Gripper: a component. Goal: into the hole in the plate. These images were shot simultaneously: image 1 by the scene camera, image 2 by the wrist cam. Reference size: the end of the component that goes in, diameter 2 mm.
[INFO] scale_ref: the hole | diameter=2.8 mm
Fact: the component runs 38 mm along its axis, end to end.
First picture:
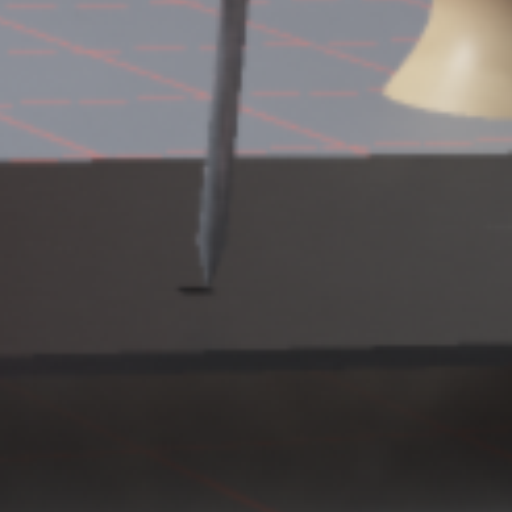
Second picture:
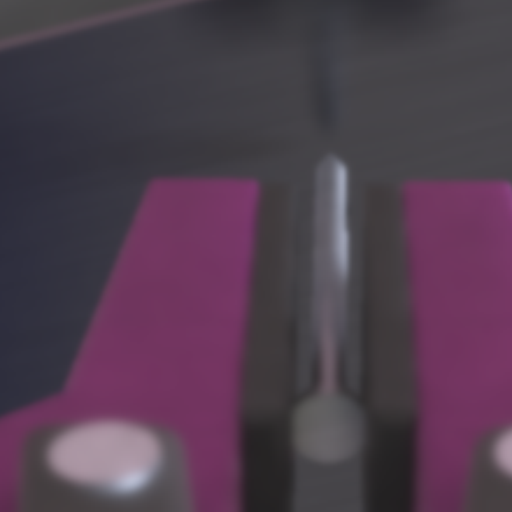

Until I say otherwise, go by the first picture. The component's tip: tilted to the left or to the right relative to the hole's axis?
left
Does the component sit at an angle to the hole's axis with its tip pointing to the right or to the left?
left
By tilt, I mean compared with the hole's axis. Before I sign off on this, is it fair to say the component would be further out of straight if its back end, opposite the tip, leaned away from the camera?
No
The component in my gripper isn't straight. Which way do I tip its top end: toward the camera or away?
Away from the camera.
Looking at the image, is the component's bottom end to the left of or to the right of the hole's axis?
right
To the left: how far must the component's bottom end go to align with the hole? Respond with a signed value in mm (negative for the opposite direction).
0.9
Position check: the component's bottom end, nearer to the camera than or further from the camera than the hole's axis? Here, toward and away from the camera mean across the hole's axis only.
nearer
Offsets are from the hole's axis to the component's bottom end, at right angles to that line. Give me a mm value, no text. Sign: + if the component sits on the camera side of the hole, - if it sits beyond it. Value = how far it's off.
5.5
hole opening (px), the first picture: (196, 290)
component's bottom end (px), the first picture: (208, 283)
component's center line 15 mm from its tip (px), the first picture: (226, 83)
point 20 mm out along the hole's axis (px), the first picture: (211, 20)
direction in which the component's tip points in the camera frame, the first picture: [-0.06, 0.97, 0.24]
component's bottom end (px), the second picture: (330, 155)
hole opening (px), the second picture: (331, 209)
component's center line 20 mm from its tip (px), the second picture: (329, 279)
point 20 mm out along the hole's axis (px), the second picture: (336, 359)
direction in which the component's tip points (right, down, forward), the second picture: [-0.02, -0.42, 0.91]
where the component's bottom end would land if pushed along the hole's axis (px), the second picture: (330, 144)
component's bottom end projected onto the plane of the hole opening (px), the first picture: (207, 306)
